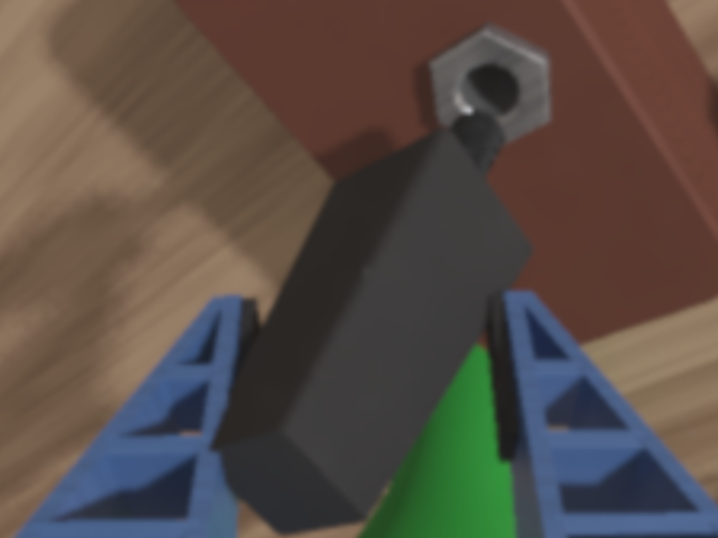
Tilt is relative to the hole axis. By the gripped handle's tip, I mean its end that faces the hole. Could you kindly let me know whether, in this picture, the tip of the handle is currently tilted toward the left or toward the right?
The tip is tilted toward the right.

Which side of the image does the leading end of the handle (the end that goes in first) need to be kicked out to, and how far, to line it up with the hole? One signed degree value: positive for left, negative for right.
7°

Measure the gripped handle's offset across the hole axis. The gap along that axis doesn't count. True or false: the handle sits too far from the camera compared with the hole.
False
